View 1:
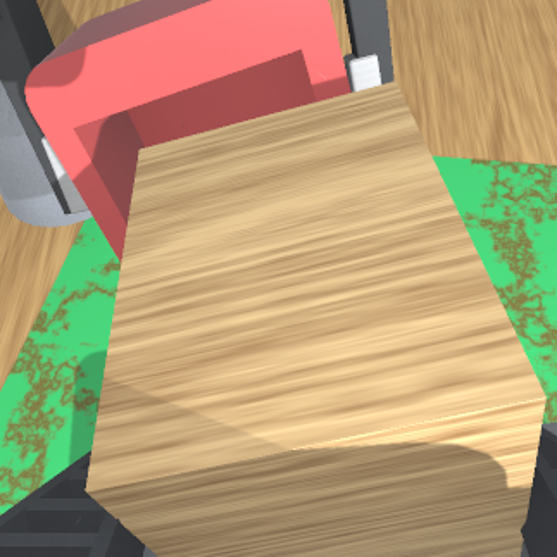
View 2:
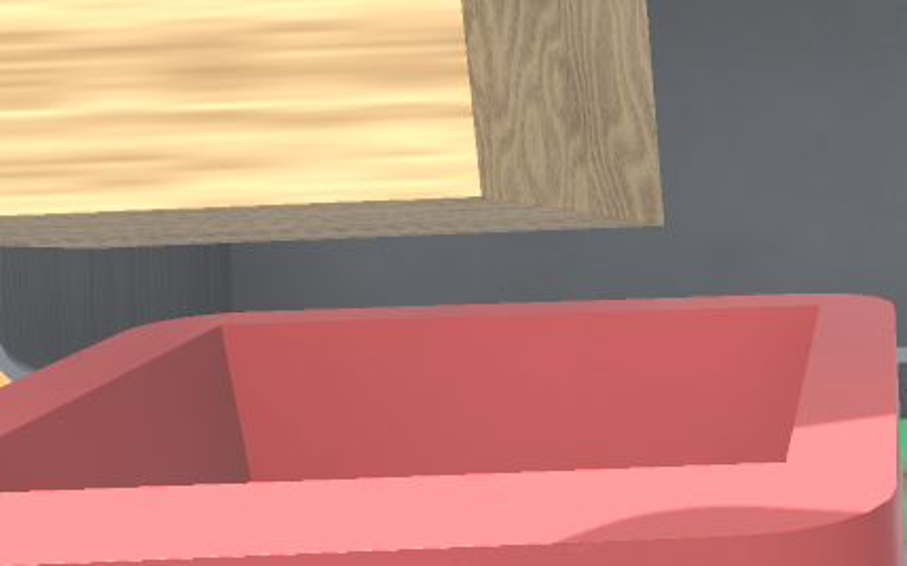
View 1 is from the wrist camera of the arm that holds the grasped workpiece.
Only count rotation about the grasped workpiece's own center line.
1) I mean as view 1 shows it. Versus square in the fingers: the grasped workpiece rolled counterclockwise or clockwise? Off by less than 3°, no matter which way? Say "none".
counterclockwise
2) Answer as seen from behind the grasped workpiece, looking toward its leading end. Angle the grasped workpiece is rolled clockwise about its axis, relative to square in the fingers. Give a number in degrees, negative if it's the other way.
-13
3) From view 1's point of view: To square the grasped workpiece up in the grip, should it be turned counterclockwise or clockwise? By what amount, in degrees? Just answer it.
clockwise, 13°
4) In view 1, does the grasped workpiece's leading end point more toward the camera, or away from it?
away
